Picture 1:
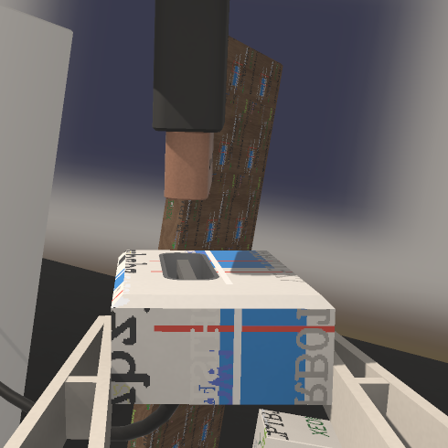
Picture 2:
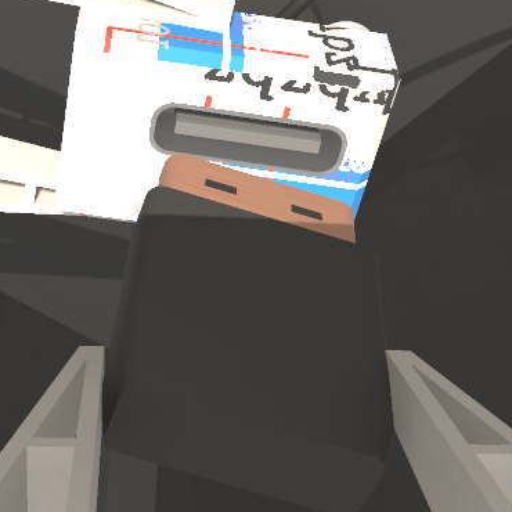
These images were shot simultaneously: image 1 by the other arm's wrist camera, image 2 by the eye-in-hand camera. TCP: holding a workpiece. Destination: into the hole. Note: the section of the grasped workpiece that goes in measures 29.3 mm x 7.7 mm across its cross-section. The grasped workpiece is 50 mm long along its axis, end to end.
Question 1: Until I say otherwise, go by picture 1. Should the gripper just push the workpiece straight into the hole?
Not yet. Swing the workpiece's rear end 4° away from the camera, pivoting on its tip. Roll it 8° counterclockwise, as seen from its rear end. Shift the workpiece 1 mm left and 1 mm towards the camera. Then guide it straight in.
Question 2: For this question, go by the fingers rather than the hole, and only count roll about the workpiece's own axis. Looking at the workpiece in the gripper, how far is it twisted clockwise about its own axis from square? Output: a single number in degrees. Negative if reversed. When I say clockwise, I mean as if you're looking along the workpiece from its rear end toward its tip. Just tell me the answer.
15
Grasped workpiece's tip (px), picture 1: (190, 189)
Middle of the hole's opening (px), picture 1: (186, 265)
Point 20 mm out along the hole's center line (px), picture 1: (187, 161)
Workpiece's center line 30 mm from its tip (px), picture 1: (195, 28)
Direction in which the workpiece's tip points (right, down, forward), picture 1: [-0.02, 0.98, 0.19]
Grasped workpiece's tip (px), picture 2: (255, 197)
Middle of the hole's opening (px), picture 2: (247, 140)
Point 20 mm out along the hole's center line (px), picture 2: (252, 214)
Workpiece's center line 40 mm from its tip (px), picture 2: (246, 392)
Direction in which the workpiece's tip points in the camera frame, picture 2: [0.13, -0.59, 0.80]
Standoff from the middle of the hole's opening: 15 mm
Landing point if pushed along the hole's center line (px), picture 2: (251, 143)
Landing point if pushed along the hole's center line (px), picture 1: (189, 264)
